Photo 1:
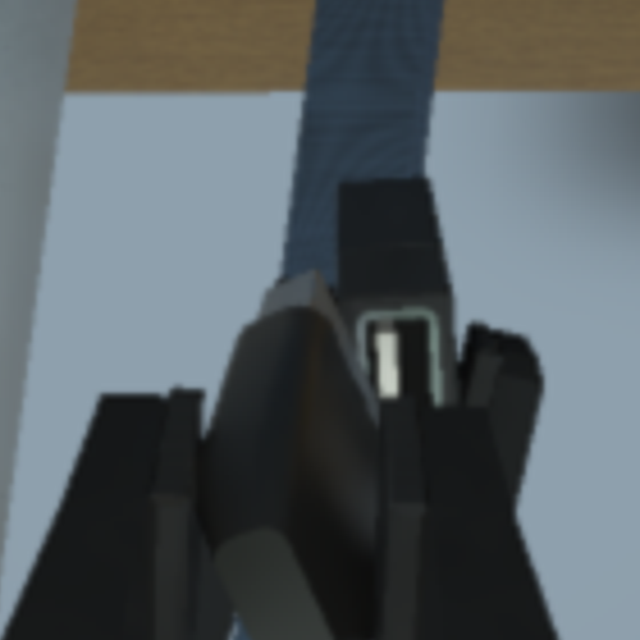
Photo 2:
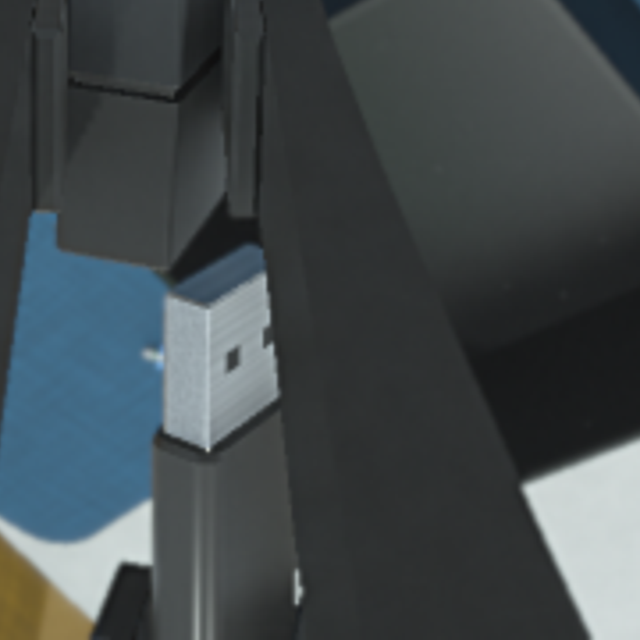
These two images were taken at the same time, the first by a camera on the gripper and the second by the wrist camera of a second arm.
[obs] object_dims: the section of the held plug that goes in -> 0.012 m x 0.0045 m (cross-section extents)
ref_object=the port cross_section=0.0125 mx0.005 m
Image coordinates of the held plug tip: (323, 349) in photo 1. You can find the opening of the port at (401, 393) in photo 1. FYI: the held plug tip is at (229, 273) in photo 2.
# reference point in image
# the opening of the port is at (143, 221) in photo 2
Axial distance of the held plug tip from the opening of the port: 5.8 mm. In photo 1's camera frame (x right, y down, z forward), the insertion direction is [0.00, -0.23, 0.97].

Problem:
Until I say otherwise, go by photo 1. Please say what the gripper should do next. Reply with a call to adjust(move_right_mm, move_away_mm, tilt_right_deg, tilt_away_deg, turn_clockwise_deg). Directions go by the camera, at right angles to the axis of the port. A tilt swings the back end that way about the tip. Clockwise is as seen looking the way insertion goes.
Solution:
adjust(5.8, 5.9, 3, 0, 20)
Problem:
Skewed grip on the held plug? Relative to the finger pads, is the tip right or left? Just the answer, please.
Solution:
Right
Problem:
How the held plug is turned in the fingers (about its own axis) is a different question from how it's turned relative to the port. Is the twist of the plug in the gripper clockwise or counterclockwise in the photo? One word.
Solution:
counterclockwise
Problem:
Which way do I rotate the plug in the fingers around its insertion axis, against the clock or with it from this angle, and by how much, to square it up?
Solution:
With the clock, 26°
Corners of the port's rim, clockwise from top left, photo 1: (364, 319), (428, 315), (437, 466), (373, 470)
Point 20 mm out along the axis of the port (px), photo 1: (410, 489)
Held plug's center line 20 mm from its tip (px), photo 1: (305, 443)
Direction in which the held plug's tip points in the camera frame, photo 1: [0.06, -0.24, 0.97]
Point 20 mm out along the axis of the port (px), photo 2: (130, 457)
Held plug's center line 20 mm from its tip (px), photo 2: (227, 502)
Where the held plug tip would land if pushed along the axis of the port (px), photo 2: (233, 206)
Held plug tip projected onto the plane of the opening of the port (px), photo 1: (323, 326)
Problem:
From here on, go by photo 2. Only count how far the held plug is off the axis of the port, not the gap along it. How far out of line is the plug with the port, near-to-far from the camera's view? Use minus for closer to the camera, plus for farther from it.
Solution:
+4 mm
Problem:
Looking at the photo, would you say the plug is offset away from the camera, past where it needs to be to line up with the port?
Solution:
Yes
